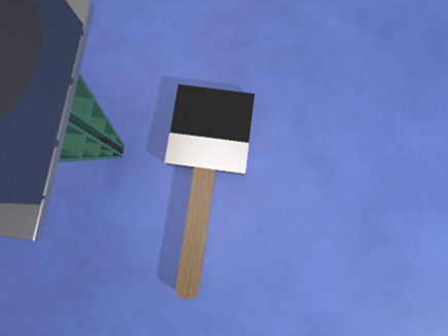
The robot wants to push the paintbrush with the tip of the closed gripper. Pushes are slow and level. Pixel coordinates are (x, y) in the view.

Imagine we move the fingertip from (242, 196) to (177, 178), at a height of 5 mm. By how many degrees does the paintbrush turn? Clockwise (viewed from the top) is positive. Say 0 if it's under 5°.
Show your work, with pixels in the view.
In the view, it goes mostly left.
The center of mass is at (206, 161).
The push's line passes below the center of mass.
Pushing left, below the center of mass, turns it clockwise.
Answer: 29
